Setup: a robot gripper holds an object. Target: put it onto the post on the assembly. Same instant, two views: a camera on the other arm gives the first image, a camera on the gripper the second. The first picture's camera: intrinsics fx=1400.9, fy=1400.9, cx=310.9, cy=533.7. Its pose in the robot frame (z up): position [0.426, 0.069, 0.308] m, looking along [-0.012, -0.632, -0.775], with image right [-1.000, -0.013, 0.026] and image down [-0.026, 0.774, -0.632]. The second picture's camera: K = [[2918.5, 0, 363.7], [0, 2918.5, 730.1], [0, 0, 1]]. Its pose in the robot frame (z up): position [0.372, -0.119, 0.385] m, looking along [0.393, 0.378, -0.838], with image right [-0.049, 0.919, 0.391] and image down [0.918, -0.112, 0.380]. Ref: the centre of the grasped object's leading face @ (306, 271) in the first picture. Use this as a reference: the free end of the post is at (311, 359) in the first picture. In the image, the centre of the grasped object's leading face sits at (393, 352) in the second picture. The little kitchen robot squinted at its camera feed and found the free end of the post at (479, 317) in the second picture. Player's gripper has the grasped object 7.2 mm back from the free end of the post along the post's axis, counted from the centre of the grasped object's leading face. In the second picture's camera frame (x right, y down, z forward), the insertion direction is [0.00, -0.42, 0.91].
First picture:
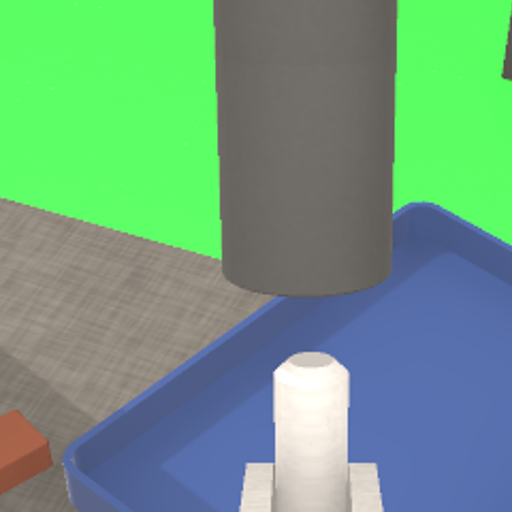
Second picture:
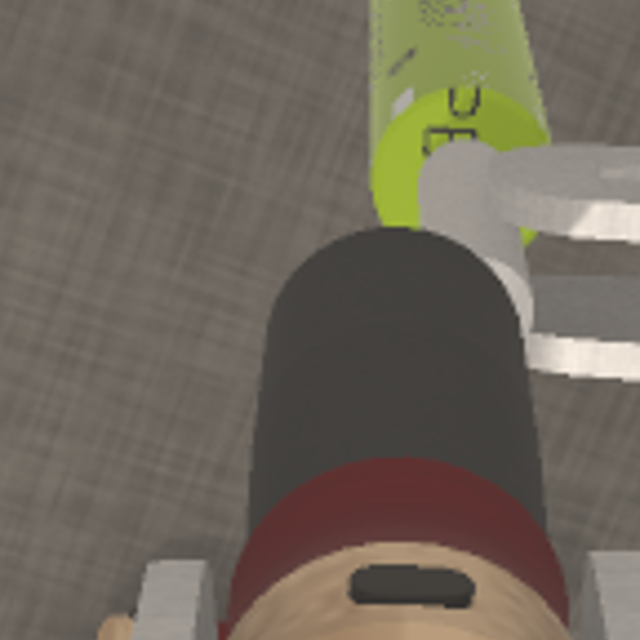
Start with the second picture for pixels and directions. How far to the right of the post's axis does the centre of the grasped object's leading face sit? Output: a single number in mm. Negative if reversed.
-5.9
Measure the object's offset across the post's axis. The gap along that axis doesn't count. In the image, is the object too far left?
Yes
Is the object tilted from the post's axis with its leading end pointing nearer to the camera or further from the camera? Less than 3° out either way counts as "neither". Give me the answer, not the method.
neither
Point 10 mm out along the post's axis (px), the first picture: (311, 262)
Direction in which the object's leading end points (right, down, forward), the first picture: [0.00, 0.89, 0.46]
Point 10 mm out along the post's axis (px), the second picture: (484, 362)
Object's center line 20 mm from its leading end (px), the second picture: (395, 453)
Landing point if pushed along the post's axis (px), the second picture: (393, 320)
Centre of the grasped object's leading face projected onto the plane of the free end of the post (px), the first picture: (306, 339)
